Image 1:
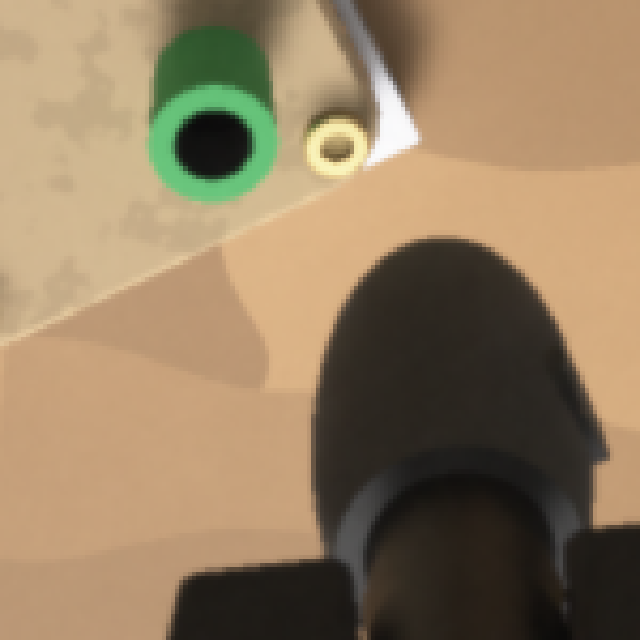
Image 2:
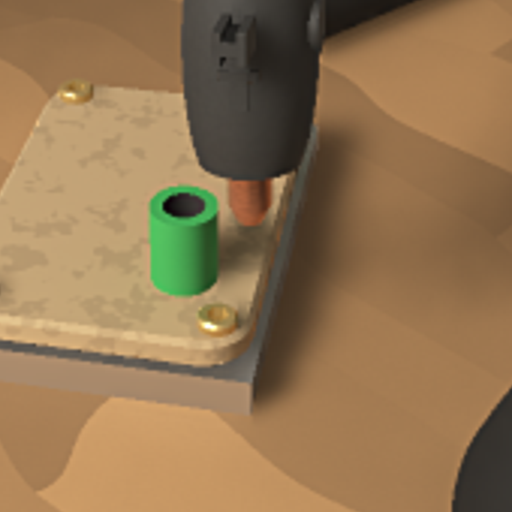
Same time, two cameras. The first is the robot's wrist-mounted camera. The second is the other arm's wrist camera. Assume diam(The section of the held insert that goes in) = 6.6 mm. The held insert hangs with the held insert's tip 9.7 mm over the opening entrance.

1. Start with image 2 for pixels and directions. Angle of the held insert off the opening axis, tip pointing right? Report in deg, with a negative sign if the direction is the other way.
1.4
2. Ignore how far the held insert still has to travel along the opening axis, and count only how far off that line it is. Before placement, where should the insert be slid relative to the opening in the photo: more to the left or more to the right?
It should be slid more to the left.
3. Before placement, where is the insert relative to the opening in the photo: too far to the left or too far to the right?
It's too far to the right.
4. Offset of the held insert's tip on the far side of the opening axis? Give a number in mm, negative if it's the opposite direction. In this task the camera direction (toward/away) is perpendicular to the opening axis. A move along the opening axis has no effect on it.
-17.5
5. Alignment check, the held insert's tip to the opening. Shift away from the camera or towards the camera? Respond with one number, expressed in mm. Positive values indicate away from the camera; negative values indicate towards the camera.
17.5
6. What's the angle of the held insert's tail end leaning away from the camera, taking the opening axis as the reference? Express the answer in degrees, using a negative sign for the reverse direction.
9.9
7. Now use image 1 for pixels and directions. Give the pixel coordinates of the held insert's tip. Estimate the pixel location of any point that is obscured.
[437, 274]
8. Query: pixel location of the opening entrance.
[213, 145]
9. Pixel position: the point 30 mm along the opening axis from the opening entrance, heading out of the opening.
[218, 341]
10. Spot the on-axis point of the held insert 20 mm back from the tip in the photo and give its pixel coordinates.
[446, 390]
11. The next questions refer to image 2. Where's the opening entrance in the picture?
[183, 205]
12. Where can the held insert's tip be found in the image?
[250, 220]
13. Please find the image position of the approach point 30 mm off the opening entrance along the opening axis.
[183, 32]
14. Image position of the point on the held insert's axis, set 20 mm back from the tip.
[250, 87]
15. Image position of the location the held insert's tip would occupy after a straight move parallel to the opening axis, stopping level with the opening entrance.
[248, 273]
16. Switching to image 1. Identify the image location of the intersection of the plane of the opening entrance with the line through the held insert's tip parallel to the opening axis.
[421, 218]
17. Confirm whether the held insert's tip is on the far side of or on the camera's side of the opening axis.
far side
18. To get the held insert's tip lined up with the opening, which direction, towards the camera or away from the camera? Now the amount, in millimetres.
10.9 mm towards
